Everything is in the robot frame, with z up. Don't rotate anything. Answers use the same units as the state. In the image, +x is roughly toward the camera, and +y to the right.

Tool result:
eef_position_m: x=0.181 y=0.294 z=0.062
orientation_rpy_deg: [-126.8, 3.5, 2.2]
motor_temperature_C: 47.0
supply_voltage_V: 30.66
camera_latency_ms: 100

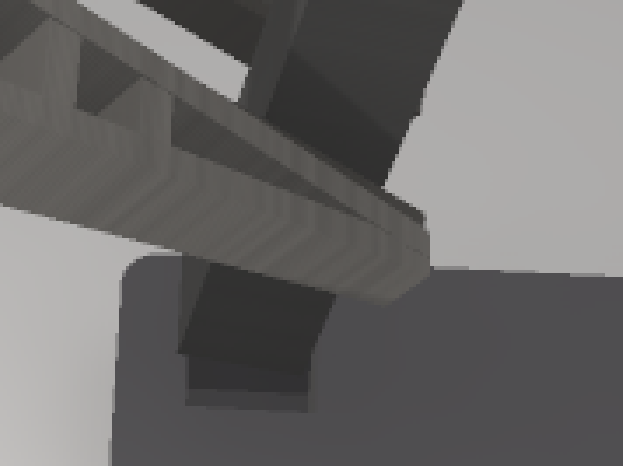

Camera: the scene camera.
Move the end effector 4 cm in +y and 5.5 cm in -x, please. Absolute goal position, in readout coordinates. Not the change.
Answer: x=0.126 y=0.334 z=0.062
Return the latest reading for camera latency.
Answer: 100 ms
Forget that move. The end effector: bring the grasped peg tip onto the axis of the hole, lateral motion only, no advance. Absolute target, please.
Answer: x=0.181 y=0.295 z=0.062
